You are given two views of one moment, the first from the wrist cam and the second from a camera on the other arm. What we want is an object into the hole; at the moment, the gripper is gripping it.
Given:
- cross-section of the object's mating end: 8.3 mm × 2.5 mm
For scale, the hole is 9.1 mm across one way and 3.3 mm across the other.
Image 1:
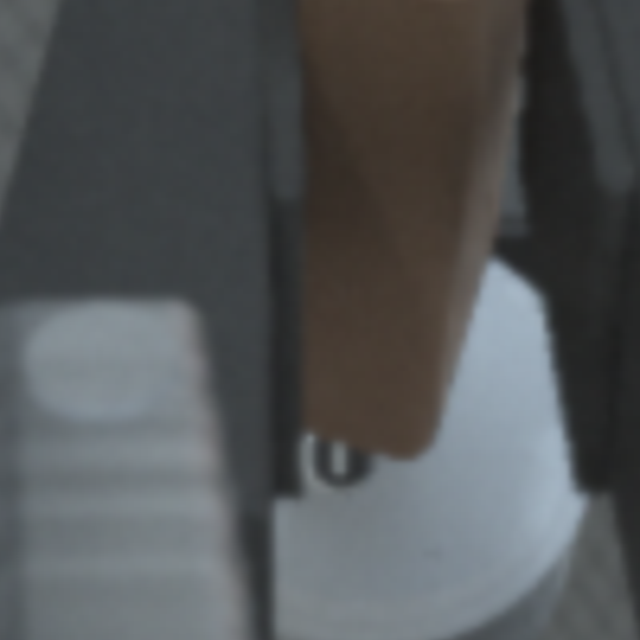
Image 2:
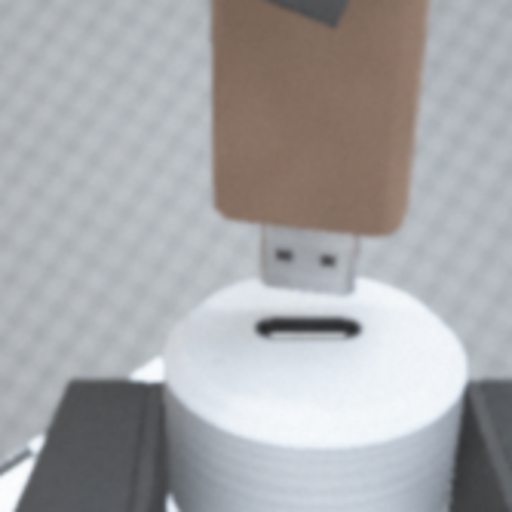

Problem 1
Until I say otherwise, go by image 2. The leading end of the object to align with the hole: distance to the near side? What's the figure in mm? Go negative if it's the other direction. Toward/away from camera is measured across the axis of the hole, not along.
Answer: -2.6
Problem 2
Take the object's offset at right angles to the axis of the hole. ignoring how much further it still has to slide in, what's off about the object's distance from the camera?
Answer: it's too close
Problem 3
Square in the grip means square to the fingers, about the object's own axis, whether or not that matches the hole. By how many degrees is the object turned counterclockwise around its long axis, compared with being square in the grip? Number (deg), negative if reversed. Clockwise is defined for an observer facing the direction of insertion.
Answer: -19
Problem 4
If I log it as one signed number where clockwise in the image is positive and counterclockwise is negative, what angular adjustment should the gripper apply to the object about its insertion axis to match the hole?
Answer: -14°
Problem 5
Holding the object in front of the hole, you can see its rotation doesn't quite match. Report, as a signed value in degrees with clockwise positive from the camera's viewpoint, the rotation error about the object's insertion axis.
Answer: +14 degrees
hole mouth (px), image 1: [341, 414]
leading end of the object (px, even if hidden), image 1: [390, 382]
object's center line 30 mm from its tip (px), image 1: [415, 92]
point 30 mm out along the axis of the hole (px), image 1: [355, 148]
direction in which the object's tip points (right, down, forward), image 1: [0.00, 0.57, 0.82]
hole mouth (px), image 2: [308, 328]
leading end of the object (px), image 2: [307, 286]
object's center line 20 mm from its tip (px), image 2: [319, 46]
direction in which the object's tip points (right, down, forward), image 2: [0.00, 0.80, 0.60]
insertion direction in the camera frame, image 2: [0.00, 0.80, 0.61]
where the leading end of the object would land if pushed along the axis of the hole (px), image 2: [304, 344]
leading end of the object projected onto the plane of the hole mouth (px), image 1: [386, 424]
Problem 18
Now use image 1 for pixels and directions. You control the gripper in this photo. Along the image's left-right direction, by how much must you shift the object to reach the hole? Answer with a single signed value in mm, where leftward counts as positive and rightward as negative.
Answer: +2.6 mm
